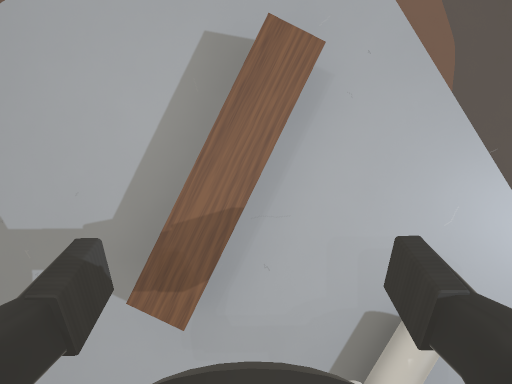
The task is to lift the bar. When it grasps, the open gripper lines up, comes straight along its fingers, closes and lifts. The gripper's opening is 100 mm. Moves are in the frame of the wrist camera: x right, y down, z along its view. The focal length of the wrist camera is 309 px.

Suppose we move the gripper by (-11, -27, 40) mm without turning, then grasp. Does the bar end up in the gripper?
No.
